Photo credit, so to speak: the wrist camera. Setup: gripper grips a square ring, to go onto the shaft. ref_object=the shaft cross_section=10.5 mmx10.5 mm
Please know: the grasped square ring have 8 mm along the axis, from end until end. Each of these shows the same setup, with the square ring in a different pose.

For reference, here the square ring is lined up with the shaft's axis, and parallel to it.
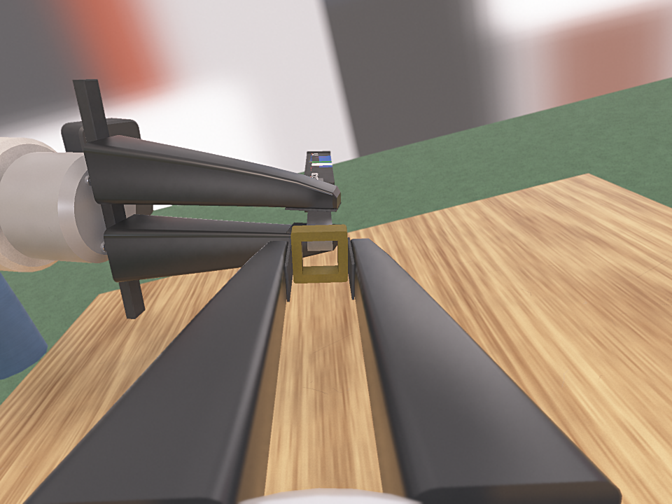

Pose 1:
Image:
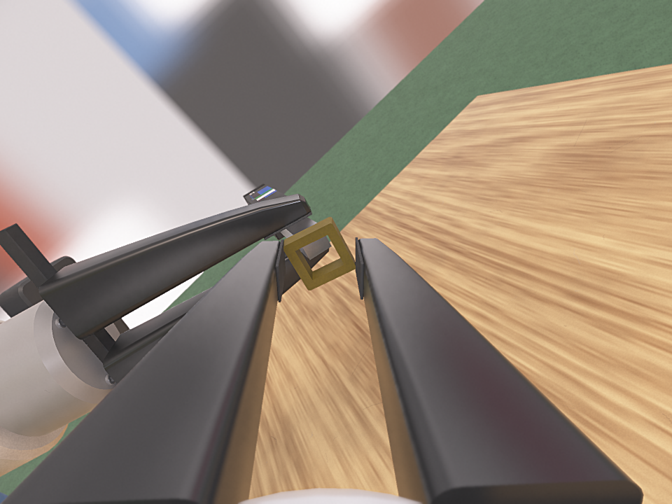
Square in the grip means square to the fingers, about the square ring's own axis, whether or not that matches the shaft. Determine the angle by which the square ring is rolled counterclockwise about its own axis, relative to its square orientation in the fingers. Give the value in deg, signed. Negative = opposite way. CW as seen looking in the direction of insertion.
26
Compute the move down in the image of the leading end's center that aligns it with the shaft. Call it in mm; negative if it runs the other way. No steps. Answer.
-2
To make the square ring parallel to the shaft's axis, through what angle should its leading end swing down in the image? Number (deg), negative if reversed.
10
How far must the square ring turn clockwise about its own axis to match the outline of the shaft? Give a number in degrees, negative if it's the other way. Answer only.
0
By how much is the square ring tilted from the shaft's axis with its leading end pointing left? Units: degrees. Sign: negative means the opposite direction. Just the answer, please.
-15
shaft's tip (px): [314, 242]
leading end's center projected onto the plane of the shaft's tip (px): [315, 246]

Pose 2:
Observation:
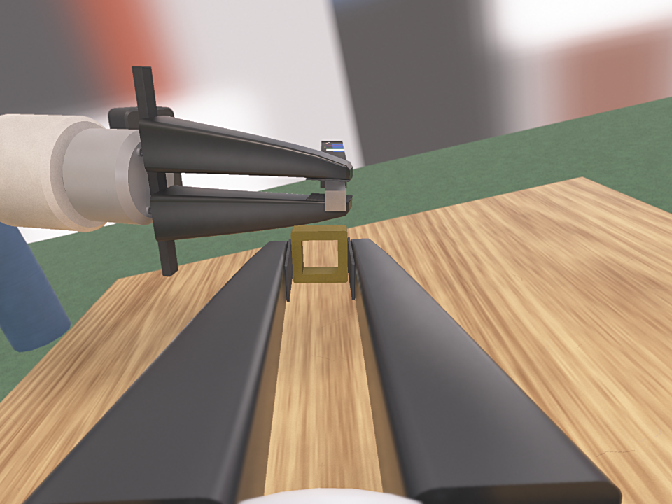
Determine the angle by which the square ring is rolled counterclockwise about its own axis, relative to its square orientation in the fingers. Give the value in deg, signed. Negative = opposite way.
0
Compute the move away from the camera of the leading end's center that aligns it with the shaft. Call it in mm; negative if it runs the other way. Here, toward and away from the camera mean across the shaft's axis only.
-5
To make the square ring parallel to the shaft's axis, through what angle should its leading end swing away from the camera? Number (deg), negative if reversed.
-2
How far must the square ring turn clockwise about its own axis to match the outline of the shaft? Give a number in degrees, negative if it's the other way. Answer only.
1
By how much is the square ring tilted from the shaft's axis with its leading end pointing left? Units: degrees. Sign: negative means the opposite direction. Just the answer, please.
-1
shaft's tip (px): [335, 201]
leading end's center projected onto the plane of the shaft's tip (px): [321, 211]

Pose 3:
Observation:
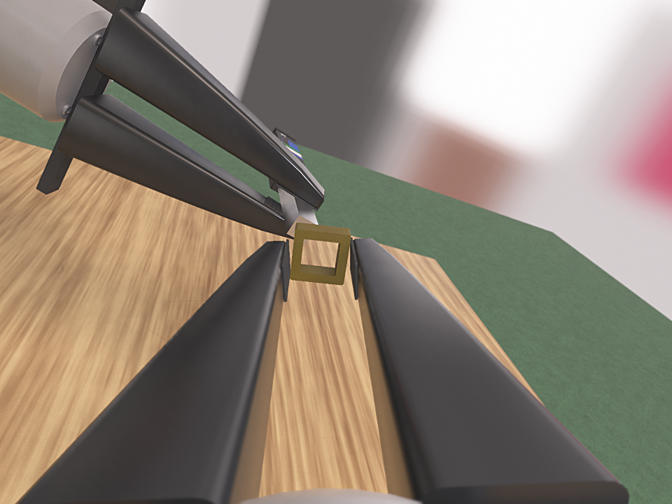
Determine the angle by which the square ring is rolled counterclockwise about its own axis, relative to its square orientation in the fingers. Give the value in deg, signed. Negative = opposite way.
-9
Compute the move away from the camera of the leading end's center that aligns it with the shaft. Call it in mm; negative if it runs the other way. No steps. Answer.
4
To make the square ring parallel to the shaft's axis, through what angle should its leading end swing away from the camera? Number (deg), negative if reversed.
-7
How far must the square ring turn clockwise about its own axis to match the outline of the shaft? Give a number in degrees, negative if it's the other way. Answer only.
26
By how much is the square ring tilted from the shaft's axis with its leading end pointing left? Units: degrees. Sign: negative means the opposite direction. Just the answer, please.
-7
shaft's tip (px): [302, 229]
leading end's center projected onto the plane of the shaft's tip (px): [309, 218]

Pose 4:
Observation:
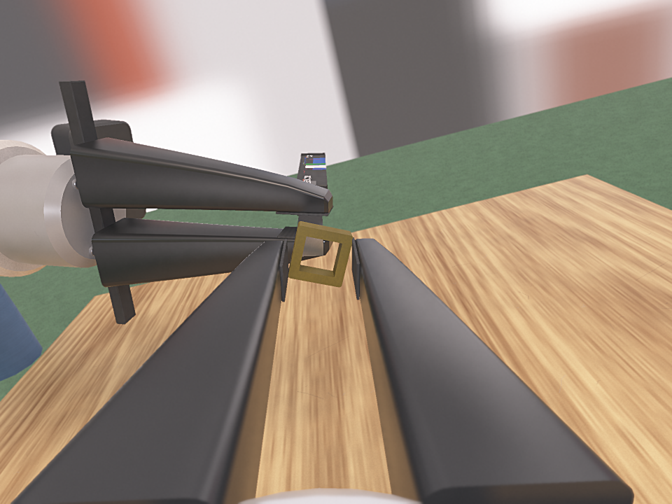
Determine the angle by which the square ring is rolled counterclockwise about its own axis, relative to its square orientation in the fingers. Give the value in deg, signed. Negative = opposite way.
-14
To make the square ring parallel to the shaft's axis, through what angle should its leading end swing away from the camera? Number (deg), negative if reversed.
-6
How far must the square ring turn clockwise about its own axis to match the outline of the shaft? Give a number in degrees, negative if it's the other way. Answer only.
-14
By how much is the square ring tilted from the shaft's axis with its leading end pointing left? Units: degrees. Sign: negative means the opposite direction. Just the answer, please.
2
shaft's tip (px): [310, 244]
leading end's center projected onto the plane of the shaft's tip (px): [319, 244]

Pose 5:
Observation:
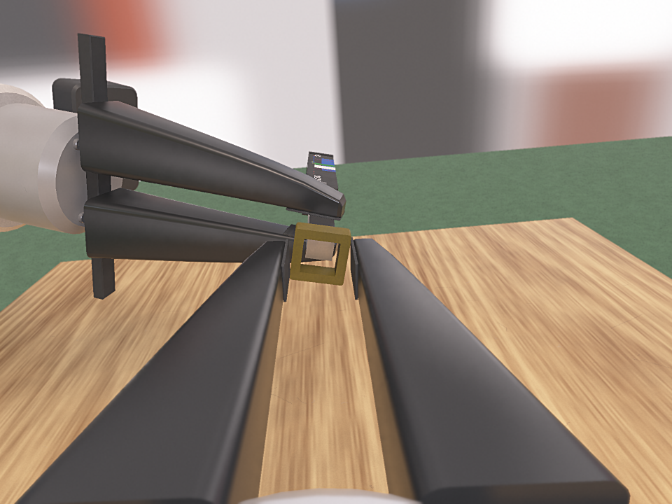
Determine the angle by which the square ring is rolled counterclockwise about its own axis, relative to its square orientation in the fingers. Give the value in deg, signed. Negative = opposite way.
-10
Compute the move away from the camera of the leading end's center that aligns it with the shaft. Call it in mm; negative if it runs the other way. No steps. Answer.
-1
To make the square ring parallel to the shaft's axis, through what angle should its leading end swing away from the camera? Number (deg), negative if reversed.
0
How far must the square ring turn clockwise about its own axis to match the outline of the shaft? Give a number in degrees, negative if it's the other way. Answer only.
0
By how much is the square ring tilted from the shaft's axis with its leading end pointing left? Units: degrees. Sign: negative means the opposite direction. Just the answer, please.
0
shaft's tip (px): [320, 247]
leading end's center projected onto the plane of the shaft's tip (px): [319, 249]
